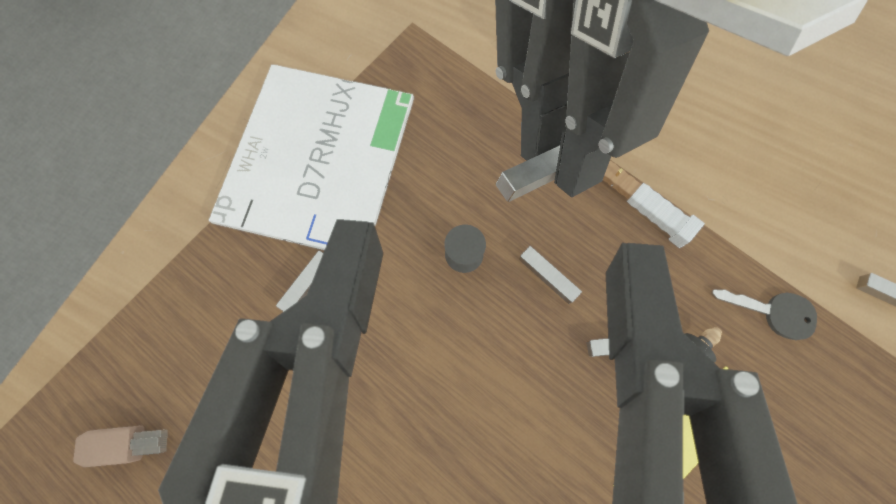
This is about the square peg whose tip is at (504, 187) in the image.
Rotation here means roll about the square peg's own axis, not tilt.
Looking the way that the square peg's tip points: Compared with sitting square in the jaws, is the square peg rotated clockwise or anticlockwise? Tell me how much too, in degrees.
22° anticlockwise

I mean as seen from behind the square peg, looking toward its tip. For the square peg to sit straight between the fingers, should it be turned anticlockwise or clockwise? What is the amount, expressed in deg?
22° clockwise

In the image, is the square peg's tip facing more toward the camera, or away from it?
Toward

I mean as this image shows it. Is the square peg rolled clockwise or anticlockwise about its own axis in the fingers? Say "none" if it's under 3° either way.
Clockwise
